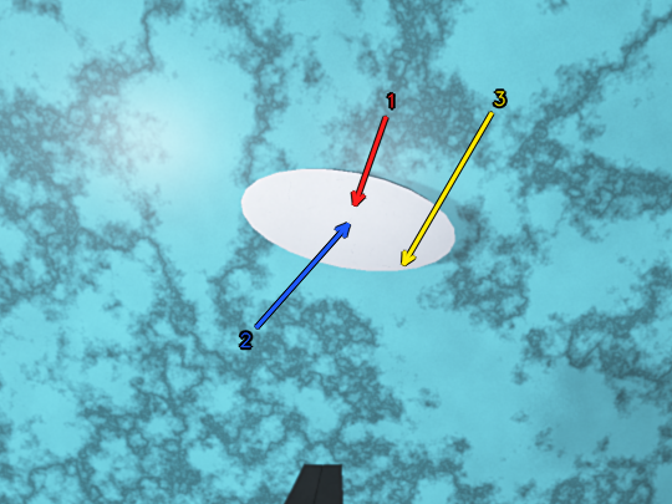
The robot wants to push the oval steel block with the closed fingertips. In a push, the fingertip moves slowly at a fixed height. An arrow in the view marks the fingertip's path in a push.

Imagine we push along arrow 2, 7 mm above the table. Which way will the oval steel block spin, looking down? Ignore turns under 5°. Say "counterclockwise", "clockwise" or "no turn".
no turn
